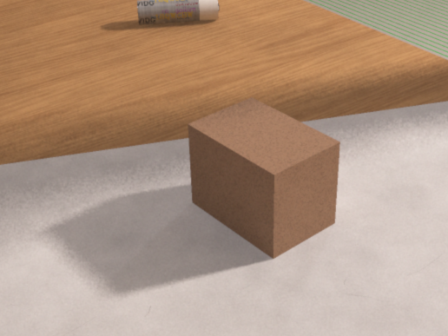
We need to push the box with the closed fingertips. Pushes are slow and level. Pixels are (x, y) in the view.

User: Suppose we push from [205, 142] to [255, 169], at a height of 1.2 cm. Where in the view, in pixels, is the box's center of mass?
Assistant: [261, 174]

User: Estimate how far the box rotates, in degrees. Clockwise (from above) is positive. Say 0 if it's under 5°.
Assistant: 29
